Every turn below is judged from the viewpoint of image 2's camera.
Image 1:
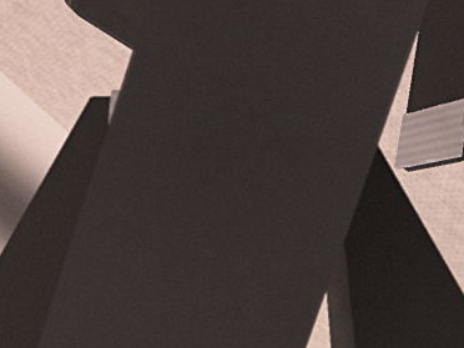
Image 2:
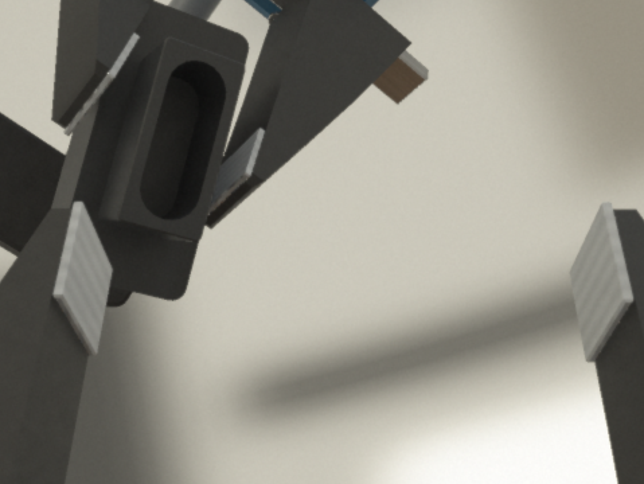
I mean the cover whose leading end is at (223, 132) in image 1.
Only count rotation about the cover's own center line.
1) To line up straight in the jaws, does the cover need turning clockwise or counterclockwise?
Clockwise

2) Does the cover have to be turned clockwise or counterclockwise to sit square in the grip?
Clockwise

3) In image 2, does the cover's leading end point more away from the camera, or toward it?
Toward
